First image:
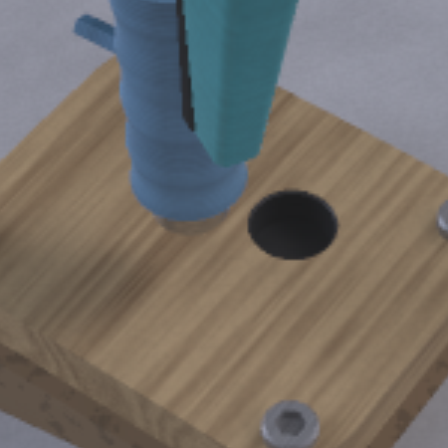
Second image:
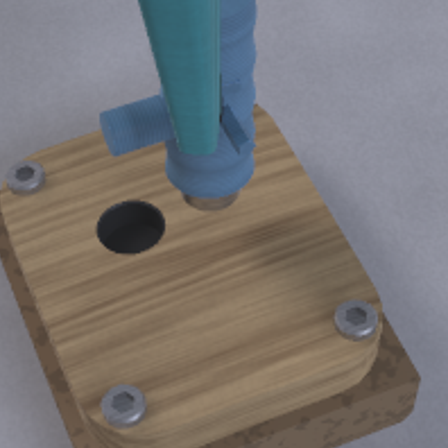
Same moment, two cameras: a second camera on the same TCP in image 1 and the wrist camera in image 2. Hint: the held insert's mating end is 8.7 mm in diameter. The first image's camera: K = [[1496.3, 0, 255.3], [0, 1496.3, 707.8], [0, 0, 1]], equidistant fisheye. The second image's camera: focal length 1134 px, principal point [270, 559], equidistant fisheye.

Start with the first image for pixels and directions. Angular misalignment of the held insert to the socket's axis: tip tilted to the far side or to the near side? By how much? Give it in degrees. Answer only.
Far side, 1°
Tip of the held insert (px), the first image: [190, 205]
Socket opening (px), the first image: [292, 224]
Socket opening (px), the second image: [130, 226]
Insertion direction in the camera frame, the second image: [-0.01, 0.36, 0.93]
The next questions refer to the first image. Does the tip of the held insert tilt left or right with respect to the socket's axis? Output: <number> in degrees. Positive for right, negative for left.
0
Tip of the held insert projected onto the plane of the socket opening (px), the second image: [212, 232]
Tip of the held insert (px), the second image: [210, 189]
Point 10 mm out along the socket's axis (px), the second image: [124, 185]
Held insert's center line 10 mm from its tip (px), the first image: [186, 148]
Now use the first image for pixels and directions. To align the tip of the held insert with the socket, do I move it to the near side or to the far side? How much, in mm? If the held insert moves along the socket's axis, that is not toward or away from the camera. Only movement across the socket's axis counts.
Far side, 5 mm
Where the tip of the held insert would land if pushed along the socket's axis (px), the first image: [194, 260]
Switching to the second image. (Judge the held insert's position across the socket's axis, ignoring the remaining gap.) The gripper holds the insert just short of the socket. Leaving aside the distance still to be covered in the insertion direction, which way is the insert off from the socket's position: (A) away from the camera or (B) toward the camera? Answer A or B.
B
